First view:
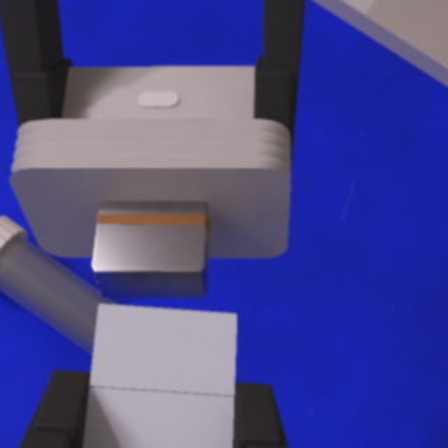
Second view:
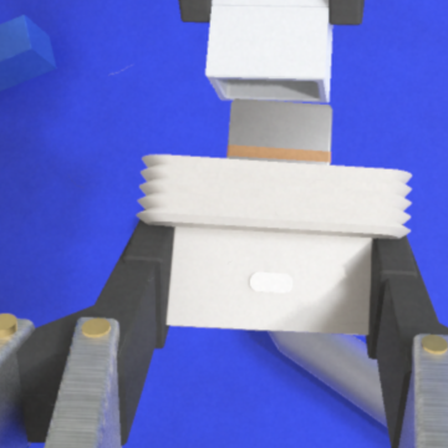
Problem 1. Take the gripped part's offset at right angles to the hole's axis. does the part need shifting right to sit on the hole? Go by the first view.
yes
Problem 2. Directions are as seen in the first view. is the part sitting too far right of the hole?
no
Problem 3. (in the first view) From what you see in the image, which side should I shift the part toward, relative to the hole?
The right
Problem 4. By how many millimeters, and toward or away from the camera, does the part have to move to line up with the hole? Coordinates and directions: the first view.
5 mm away from the camera.
